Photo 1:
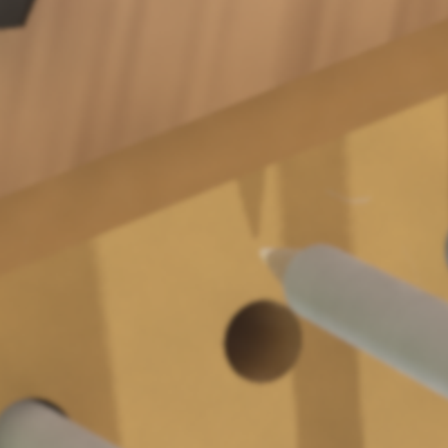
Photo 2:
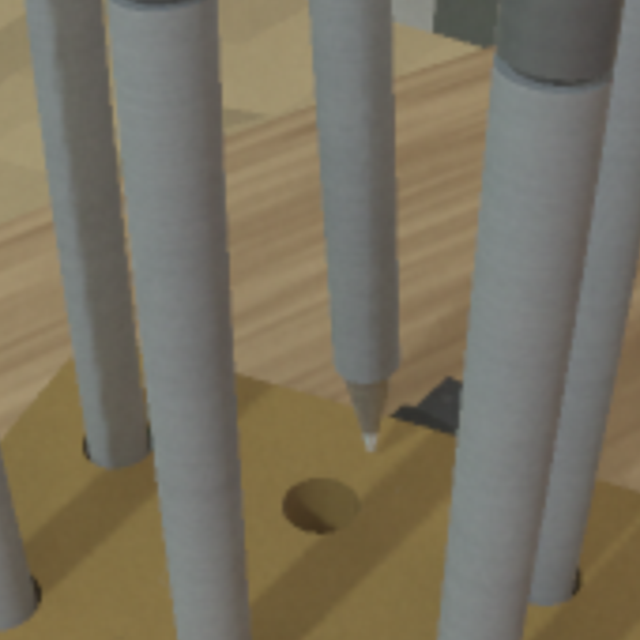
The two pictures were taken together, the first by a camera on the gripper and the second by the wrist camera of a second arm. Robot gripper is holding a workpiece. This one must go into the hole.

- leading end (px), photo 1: (262, 252)
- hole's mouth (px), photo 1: (263, 341)
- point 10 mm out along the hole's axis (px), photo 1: (297, 354)
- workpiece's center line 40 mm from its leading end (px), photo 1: (416, 333)
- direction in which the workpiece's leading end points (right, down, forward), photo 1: [-0.34, -0.26, 0.91]
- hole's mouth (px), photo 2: (320, 505)
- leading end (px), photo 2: (371, 449)
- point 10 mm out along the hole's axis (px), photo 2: (320, 446)
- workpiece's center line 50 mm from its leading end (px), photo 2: (355, 118)
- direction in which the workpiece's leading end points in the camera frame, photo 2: [0.02, 0.60, 0.80]
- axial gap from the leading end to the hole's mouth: 2 mm
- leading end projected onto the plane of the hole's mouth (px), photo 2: (370, 459)
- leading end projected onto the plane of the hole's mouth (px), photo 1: (256, 250)
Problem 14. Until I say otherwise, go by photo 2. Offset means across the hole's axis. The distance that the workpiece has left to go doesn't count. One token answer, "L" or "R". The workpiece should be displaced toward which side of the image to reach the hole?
L
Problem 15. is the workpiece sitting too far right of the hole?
yes
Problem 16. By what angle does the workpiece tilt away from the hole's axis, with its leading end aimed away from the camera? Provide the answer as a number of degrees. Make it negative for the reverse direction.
3.8
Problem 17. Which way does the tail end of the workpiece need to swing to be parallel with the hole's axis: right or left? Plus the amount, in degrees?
right, 3.3°
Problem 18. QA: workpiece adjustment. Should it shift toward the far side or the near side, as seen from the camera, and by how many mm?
Near side, 8 mm
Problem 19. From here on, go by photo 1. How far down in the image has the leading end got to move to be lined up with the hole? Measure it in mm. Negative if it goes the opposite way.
9
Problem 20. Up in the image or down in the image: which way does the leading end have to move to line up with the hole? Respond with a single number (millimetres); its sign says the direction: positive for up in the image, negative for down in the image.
-9
